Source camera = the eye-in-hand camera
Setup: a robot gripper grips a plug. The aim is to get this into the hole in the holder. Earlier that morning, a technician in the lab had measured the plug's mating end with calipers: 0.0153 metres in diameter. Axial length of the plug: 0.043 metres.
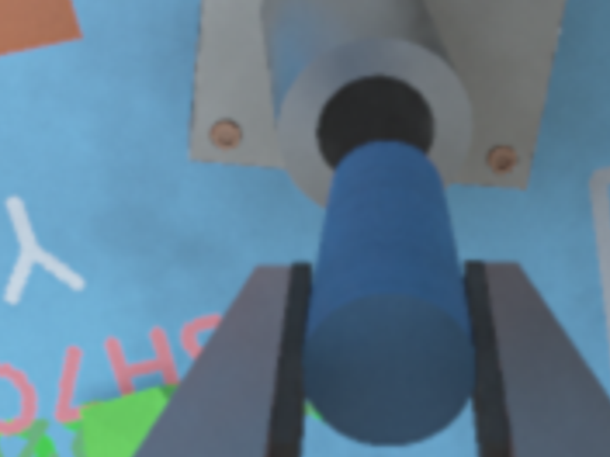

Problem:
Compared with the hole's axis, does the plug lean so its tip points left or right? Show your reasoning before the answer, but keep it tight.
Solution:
Tip at (386, 195)
30 mm back along its center line: (388, 308)
If it were straight, that would be at (422, 322)
The difference has a component of 29.0 px left
At about 9.95 px/mm, that's 29.0 / 9.95 = 2.9 mm
Its tail end leans asin(2.9 / 30) = 6° that way, so its tip points right
Final answer: right
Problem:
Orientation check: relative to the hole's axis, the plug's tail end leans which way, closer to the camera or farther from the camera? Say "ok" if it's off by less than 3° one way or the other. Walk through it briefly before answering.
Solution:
If it were straight, the plug would be seen about 26° from end-on
It's seen about 22° from end-on
Its tail end leans 26 - 22 = 4° closer to the camera, so its tip points farther from the camera
Final answer: closer
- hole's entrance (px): (375, 131)
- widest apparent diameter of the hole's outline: 120 px
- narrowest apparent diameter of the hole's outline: 110 px
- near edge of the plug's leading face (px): (372, 143)
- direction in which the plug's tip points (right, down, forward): [-0.02, -0.44, 0.90]
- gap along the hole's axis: 19.3 mm
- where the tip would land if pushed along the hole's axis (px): (369, 132)
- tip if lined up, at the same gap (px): (394, 194)
